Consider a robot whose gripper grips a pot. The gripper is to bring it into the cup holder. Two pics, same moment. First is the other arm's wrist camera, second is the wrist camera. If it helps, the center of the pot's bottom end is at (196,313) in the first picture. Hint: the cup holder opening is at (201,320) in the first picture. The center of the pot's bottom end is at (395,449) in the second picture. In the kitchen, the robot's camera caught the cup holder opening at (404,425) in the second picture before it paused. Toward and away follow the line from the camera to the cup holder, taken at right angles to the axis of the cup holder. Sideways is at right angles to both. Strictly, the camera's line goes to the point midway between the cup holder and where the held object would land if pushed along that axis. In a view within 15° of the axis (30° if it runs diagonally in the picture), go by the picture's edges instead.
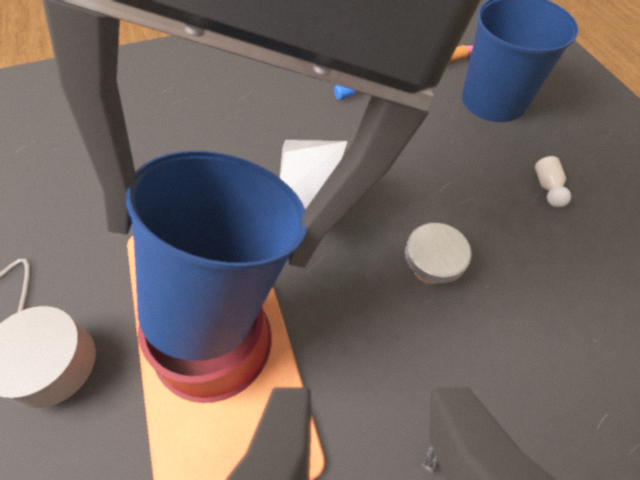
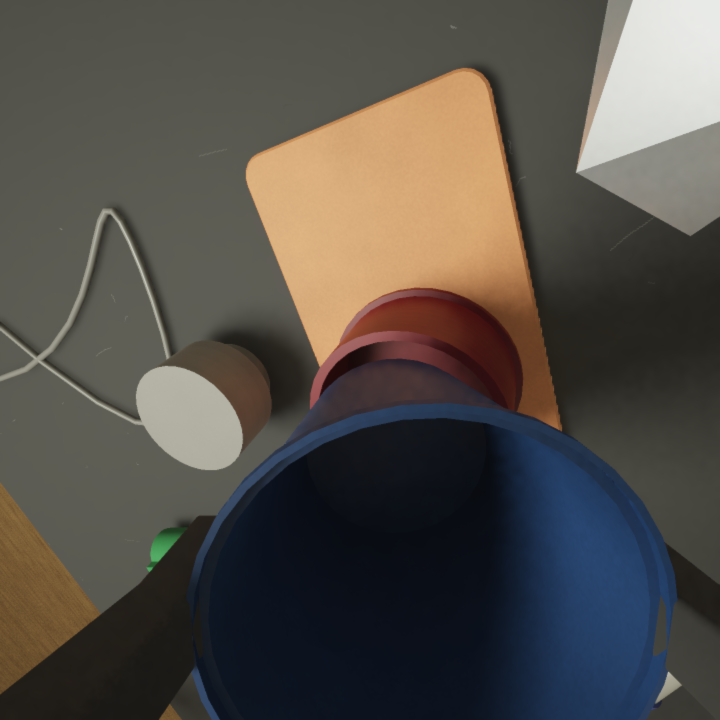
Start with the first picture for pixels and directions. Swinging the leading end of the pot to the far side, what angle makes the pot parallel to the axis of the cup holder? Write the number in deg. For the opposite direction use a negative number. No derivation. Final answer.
4
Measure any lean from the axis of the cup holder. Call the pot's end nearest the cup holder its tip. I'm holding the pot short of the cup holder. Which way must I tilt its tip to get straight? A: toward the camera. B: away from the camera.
B
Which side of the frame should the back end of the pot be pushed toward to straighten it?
Left
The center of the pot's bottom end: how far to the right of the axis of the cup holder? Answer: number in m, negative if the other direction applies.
0.000
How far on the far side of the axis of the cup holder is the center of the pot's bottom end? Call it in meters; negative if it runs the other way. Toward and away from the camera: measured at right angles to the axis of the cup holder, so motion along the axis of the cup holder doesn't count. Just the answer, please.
-0.001
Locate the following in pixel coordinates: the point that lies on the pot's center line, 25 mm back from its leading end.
(205,276)
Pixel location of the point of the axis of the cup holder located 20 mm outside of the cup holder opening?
(191,302)
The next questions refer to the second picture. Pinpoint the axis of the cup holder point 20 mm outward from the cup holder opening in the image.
(386,470)
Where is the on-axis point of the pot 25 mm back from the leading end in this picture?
(403,493)
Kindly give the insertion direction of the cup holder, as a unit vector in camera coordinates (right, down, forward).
[0.31, -0.44, 0.84]
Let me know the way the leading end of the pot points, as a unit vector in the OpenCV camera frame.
[0.00, -0.19, 0.98]
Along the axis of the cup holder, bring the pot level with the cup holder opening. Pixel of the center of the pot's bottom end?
(404,428)
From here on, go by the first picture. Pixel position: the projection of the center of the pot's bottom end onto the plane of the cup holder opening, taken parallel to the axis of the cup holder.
(201,321)
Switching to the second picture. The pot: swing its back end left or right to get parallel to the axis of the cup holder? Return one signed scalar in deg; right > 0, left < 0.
-12
